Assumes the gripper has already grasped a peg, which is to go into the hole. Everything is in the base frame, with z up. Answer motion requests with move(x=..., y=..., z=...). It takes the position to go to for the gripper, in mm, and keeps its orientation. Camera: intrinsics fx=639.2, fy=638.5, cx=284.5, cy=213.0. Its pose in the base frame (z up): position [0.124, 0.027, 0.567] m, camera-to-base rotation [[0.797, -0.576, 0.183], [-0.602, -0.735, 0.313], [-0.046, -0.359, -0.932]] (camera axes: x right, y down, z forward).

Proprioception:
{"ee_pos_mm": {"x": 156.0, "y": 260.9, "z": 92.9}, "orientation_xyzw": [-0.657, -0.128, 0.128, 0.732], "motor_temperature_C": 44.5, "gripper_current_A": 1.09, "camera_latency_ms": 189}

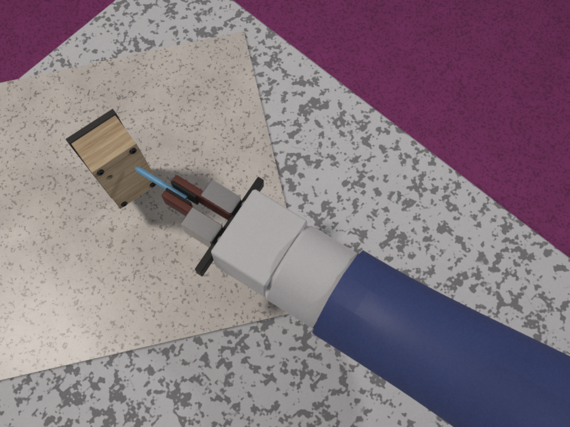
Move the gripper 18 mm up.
move(x=156.0, y=260.9, z=110.9)

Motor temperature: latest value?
44.5 C
